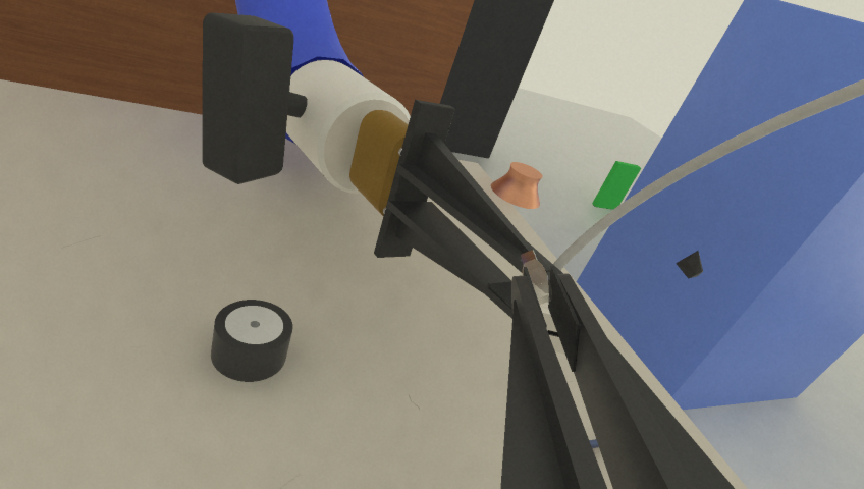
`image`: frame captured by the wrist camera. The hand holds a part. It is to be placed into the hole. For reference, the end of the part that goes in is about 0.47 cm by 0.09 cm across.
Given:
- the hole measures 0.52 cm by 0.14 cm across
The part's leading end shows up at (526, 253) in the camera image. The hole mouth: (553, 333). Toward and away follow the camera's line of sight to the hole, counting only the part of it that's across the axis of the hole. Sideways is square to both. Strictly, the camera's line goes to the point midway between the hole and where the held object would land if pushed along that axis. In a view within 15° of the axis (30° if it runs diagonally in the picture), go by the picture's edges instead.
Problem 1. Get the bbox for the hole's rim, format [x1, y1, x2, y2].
[546, 330, 560, 336]
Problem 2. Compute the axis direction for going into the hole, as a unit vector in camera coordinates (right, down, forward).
[-0.01, -0.46, 0.89]
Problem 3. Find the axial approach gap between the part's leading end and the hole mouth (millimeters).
3 mm
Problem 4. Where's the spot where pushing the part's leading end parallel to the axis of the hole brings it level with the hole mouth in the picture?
(525, 249)
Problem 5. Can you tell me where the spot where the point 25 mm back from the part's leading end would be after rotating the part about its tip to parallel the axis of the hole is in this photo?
(542, 295)
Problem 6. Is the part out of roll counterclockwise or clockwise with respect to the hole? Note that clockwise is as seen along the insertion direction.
counterclockwise
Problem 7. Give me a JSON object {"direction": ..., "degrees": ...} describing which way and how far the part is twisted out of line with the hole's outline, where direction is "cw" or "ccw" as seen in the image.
{"direction": "ccw", "degrees": 42}
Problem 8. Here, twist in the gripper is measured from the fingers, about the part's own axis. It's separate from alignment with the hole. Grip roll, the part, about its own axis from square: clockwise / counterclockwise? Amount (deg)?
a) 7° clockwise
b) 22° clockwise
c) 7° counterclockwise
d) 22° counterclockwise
d
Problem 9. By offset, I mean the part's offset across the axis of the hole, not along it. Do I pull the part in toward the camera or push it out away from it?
Push it out away from the camera, 36 mm.
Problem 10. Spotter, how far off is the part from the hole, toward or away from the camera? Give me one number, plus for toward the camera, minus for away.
+36 mm
